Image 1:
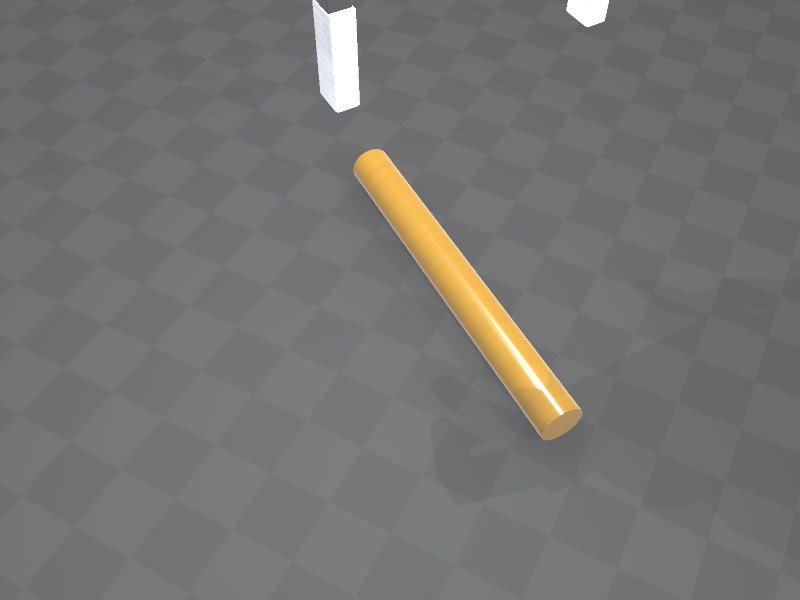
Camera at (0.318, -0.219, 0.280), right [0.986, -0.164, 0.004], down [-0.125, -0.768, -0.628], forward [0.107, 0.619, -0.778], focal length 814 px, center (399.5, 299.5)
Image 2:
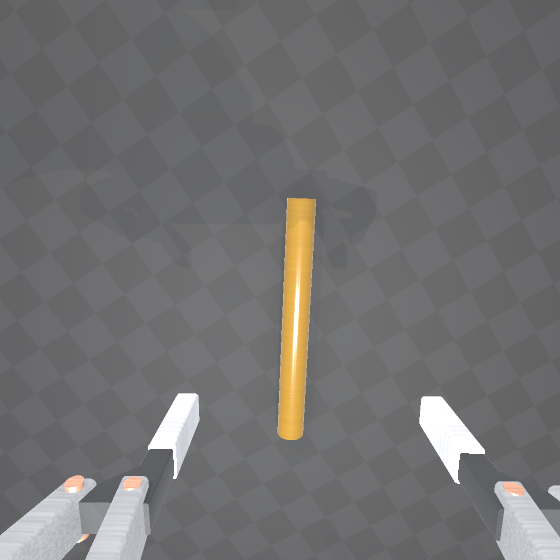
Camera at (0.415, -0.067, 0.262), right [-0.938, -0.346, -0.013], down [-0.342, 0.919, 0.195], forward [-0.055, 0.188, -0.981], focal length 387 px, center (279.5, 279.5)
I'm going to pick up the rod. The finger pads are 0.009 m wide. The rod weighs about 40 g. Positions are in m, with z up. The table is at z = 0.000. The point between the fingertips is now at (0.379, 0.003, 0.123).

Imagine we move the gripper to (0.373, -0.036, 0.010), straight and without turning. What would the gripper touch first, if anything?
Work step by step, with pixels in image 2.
Path of the gripper's tip: (309, 408) to (327, 271)
Height above the table: 0.123 m to 0.010 m
Nothing is in the way.
Answer: Nothing
